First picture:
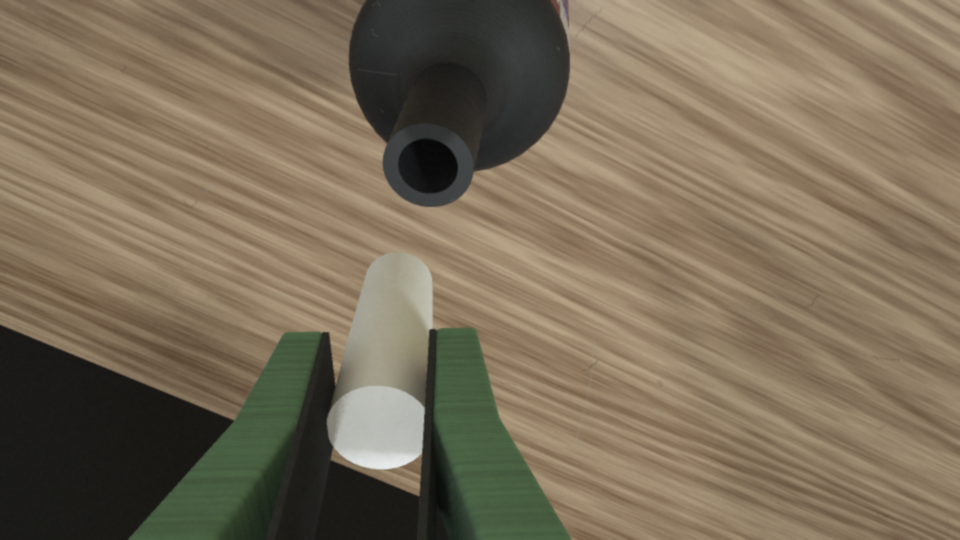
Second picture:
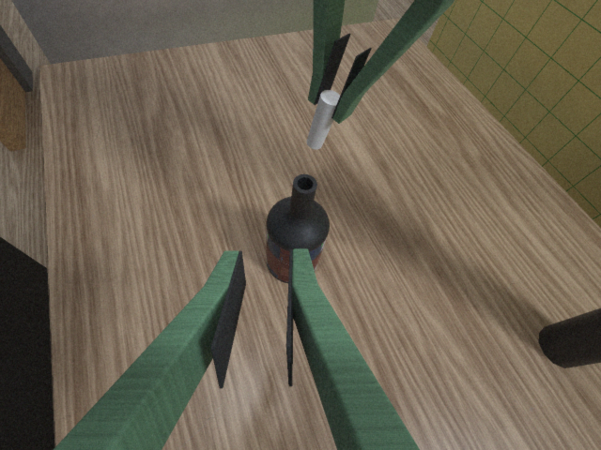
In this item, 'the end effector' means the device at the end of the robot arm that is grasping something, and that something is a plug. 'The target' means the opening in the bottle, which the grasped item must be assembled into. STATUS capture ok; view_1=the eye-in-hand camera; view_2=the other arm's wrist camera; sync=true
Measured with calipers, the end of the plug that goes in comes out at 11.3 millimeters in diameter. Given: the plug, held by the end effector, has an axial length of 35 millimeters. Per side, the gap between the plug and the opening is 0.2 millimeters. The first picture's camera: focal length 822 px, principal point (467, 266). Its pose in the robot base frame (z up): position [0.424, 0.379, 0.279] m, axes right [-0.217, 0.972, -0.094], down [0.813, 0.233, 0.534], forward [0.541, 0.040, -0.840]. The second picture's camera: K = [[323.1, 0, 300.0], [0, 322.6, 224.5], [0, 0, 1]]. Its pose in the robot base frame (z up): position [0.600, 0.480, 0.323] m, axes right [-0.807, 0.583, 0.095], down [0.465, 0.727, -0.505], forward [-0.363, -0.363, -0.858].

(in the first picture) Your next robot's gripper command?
Swing the plug's tail end 4° to the left and 6° away from the viewer, pivoting on its tip. Move the plug 1 mm to the left and 1 mm away from the viewer. Then guide it straight in.
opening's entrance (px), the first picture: (427, 166)
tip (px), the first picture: (398, 282)
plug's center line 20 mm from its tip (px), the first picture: (388, 355)
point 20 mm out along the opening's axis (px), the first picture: (412, 216)
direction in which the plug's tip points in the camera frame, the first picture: [-0.01, -0.46, 0.89]
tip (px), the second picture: (314, 143)
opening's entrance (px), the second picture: (305, 183)
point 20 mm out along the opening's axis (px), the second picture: (308, 165)
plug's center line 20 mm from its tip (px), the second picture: (323, 118)
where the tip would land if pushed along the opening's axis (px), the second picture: (306, 184)
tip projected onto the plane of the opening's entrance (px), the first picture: (433, 164)
